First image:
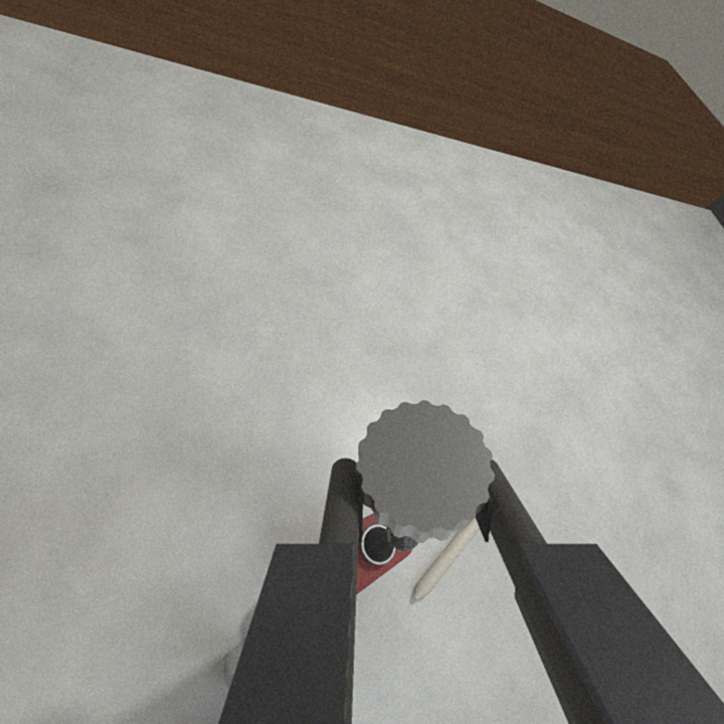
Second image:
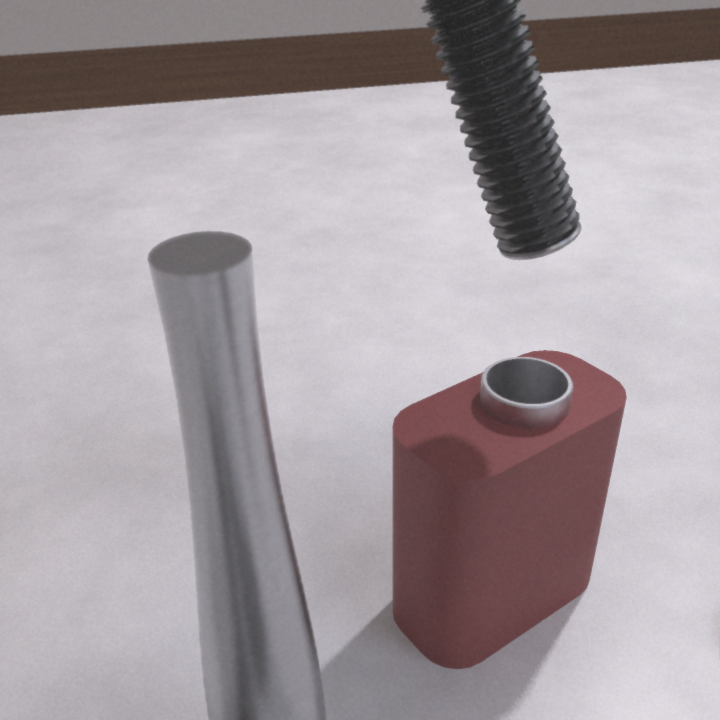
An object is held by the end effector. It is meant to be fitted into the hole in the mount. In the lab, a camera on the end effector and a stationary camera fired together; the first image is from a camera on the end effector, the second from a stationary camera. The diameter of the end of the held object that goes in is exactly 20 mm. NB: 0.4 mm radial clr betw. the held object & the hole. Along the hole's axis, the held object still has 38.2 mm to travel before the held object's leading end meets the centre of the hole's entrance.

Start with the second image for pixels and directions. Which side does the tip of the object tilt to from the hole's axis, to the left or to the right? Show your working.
Tip at (540, 240)
50 mm back along its center line: (476, 23)
If it were straight, that would be at (566, 7)
The difference has a component of 88.6 px to the left
At about 5.05 px/mm, that's 88.6 / 5.05 = 17.5 mm
Its tail end leans asin(17.5 / 50) = 20° that way, so its tip points to the right
So: Right
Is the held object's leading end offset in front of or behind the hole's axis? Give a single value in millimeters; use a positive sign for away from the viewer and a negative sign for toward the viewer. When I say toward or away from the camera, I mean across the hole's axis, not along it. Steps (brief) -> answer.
The second image: tip at (540, 240), hole at (526, 380)
The first image: tip at (403, 532), hole at (378, 544)
Let g be the gap along the axis, d the offset away from the second image's camera, and s the offset to the right in the second image
s ≈ -0.6 mm
In the second image it looks 32.7 mm out along the axis: 0.83 g + 0.56 d = 32.7
In the first image it looks -1.7 mm across the axis (down is positive): -0.83 d + 0.55 s = -1.7
Solving: g = 38.3 mm, d = 1.7 mm
So: 1.7
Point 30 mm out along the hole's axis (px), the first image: (398, 538)
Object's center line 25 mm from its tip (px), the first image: (407, 520)
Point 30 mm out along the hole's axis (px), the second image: (538, 275)
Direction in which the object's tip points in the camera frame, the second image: [0.37, 0.81, 0.45]
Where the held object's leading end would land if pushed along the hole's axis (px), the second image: (525, 376)
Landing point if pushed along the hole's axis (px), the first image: (378, 541)
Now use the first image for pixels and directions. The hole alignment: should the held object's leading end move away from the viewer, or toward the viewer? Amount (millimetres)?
0.5 mm toward
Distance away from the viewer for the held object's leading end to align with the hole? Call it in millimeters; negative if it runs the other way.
-0.5
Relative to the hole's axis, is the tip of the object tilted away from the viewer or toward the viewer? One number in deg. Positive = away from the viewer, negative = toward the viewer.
18
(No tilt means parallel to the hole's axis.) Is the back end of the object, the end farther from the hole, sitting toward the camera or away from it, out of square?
Toward the camera
